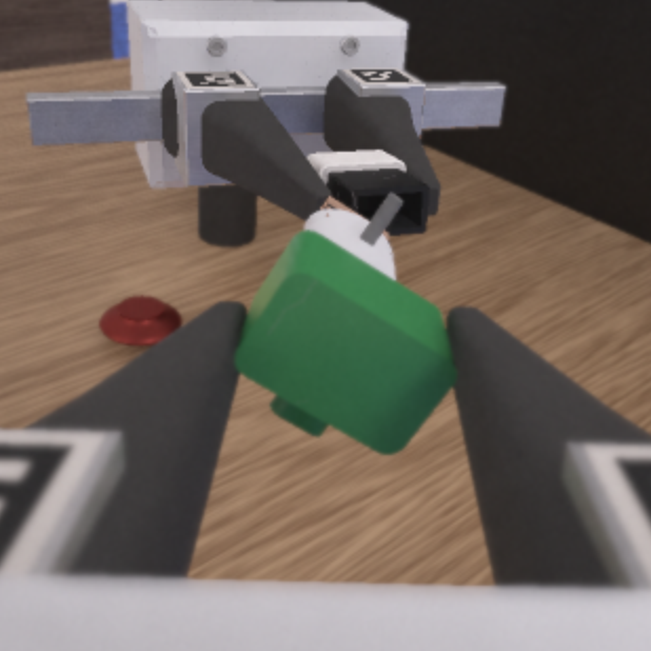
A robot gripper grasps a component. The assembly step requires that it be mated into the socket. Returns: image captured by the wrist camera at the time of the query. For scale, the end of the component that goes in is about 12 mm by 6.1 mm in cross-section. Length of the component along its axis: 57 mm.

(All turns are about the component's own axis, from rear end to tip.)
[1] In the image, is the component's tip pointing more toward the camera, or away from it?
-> Away
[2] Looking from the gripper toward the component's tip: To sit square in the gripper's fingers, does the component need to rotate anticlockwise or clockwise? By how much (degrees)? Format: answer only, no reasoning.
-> Anticlockwise, 32°
